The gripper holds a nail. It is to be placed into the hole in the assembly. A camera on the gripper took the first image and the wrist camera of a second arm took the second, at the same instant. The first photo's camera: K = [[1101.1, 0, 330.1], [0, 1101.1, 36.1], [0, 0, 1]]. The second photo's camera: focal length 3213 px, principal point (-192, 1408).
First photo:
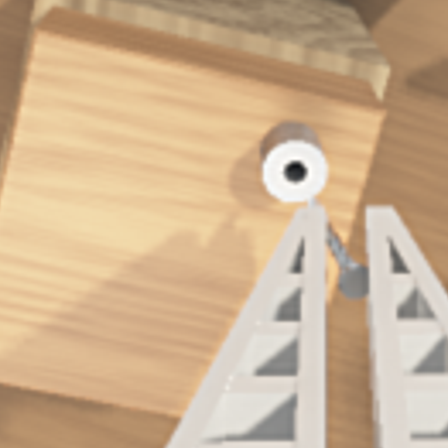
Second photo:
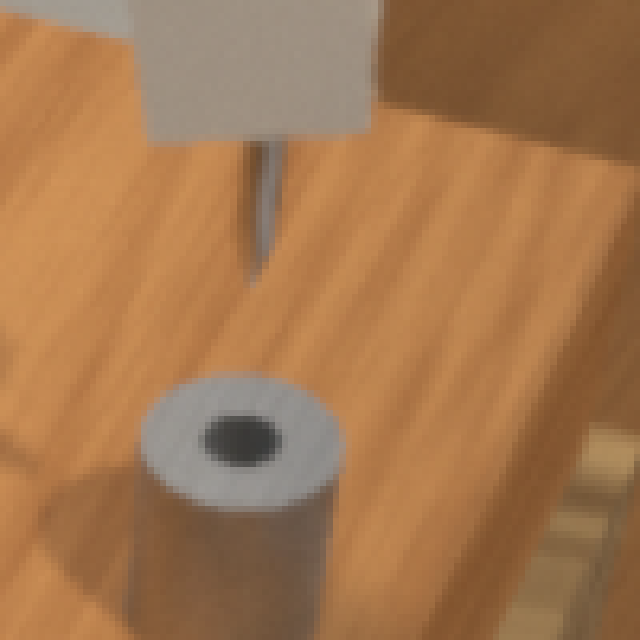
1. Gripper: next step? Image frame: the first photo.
Tilt the nail's back end 6° left, pivoting on its tip. Shift the nail 0.1 cm left and 0.1 cm closer to the camera. Then push it straight in.
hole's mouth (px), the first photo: (295, 172)
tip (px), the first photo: (309, 197)
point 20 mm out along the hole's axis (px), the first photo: (304, 218)
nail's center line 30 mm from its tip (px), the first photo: (355, 281)
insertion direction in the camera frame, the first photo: [-0.10, -0.22, 0.97]
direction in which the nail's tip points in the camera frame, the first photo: [-0.21, -0.22, 0.95]
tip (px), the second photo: (249, 287)
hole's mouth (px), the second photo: (241, 440)
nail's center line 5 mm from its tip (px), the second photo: (258, 206)
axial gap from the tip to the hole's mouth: 1.0 cm
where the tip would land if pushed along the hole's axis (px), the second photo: (229, 460)
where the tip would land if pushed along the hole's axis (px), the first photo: (304, 174)
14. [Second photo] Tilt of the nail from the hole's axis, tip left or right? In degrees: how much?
0°
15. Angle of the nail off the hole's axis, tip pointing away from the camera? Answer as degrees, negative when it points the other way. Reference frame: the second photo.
7
